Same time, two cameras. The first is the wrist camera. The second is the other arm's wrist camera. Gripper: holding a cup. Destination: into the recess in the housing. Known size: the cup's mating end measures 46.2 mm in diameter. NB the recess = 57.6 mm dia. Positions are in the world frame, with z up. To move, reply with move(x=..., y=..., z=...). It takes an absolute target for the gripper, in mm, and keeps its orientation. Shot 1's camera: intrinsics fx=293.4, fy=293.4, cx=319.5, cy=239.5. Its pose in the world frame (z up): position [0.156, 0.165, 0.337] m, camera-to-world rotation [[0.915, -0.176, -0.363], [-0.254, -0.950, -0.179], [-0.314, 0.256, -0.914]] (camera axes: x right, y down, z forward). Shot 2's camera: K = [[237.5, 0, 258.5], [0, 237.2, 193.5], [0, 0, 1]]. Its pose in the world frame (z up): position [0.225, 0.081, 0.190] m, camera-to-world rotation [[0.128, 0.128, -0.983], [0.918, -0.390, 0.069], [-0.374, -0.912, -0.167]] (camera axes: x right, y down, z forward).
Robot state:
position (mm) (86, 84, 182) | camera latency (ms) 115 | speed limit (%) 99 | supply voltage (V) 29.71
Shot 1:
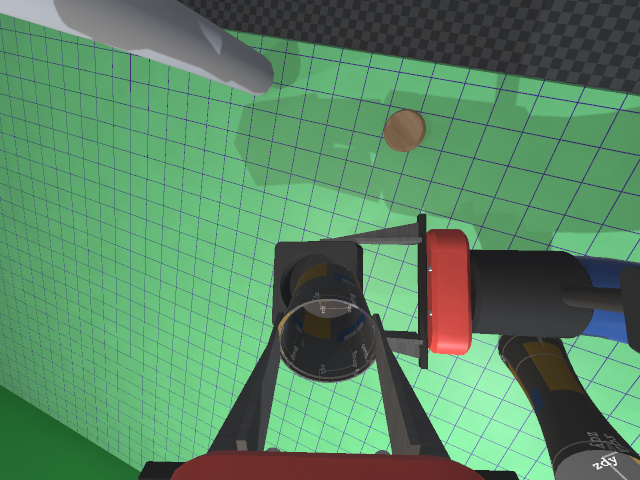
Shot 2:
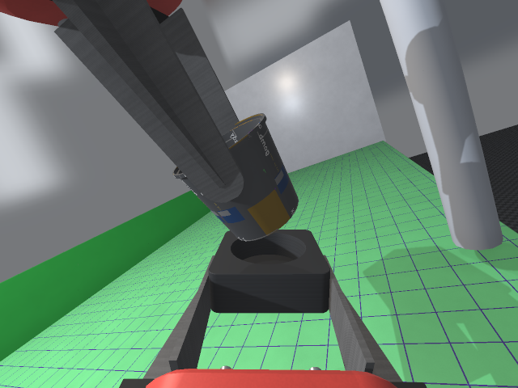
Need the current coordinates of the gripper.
(86, 84, 182)
